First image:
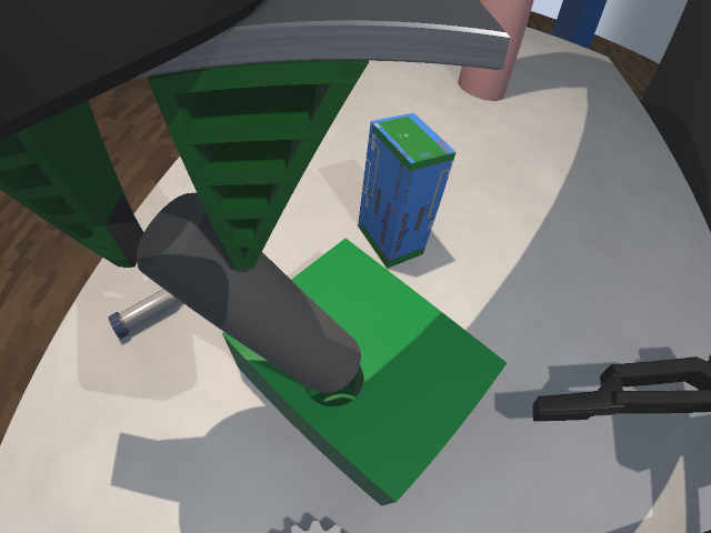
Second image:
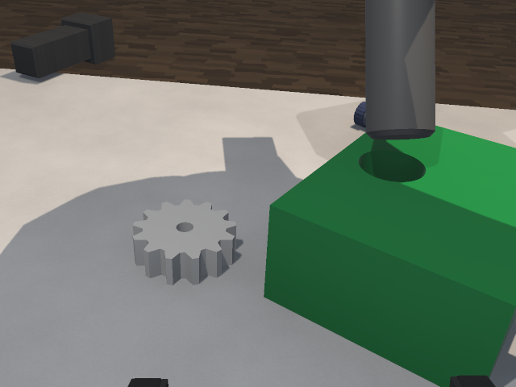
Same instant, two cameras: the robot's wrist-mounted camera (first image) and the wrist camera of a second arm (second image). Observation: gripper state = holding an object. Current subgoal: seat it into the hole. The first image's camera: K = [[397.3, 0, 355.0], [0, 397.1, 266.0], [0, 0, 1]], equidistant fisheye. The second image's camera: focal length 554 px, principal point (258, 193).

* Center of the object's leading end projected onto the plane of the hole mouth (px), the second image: (394, 165)

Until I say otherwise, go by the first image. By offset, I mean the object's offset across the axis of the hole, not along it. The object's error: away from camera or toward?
Away from the camera.

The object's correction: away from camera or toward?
Toward the camera.

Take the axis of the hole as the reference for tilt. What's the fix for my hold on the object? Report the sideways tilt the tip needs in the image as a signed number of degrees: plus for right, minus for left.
-31°

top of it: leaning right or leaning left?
left
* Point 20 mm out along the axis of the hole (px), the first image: (334, 359)
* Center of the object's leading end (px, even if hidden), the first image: (333, 364)
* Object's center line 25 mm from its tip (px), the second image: (399, 74)
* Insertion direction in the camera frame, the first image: [-0.08, 0.59, 0.80]

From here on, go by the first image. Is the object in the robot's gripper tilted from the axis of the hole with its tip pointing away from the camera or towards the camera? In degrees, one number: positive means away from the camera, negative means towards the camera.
0
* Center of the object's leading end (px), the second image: (400, 137)
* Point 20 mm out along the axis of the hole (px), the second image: (400, 120)
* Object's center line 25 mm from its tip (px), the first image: (301, 339)
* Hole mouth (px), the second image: (391, 165)
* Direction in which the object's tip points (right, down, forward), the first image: [0.45, 0.55, 0.70]
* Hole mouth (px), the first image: (332, 377)
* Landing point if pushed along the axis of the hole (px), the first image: (333, 374)

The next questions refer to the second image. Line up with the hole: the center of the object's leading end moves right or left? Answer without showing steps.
Left
